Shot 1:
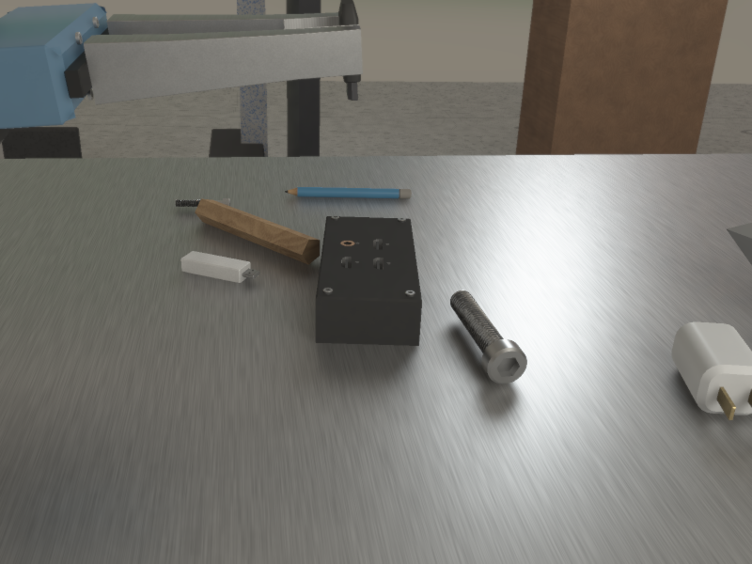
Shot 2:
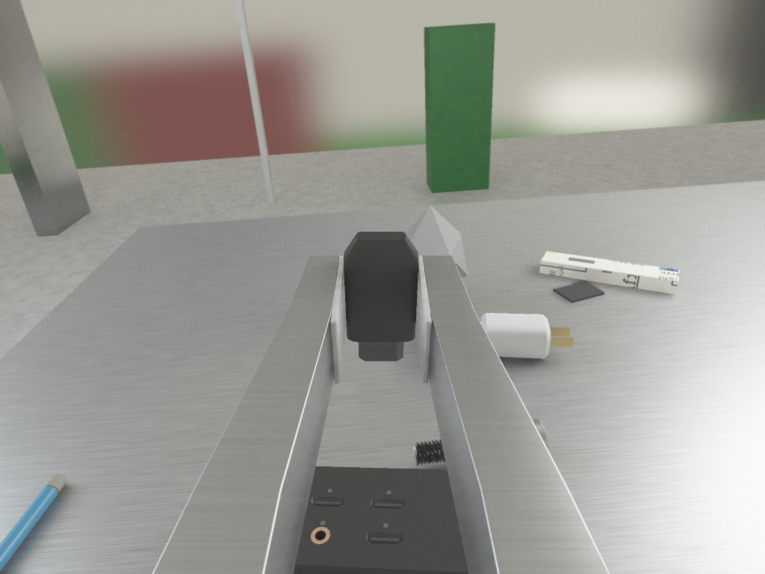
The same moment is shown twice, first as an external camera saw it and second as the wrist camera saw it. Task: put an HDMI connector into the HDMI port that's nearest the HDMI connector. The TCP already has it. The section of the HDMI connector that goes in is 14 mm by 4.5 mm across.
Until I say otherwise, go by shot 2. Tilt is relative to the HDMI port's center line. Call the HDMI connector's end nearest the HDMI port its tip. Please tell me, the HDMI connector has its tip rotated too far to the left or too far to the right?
Too far to the left.

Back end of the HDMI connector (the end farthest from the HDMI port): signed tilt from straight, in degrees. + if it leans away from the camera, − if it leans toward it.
-5°

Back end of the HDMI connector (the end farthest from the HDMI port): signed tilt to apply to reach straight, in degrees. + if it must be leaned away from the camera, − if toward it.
5°

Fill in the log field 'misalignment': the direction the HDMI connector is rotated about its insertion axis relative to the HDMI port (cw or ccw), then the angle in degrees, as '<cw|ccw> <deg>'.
ccw 5

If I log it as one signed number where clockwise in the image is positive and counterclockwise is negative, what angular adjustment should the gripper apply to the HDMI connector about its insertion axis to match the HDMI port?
5°

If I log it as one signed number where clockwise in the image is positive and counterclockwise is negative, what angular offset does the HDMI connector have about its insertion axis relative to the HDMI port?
-5°

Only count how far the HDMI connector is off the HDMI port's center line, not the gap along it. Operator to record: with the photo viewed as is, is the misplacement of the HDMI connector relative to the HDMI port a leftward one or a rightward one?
Rightward
